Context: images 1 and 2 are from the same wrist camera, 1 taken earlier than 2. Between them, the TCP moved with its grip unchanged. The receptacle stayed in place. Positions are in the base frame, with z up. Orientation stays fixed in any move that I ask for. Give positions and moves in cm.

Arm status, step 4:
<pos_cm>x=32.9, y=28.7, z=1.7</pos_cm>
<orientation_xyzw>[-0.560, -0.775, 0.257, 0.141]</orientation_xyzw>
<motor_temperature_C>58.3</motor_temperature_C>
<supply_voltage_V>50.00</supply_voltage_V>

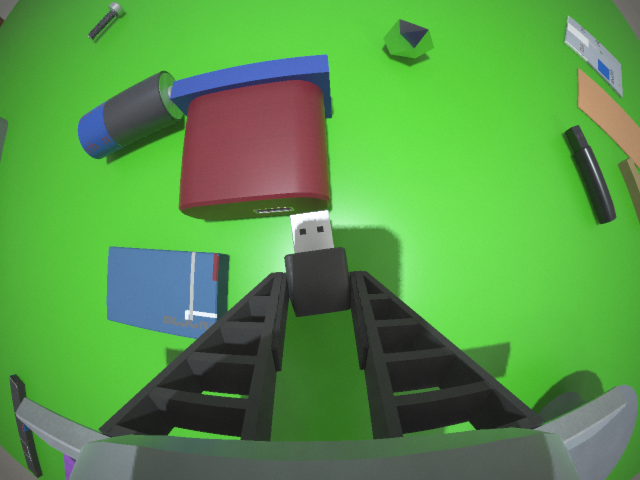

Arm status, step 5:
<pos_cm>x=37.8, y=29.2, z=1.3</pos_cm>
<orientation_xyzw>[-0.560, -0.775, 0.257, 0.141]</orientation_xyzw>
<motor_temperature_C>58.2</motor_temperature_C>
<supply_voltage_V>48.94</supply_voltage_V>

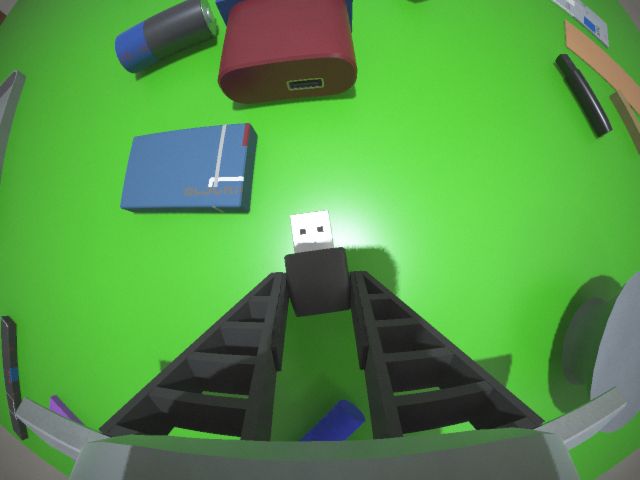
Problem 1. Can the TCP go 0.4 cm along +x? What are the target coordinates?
x=38.2, y=29.2, z=1.3
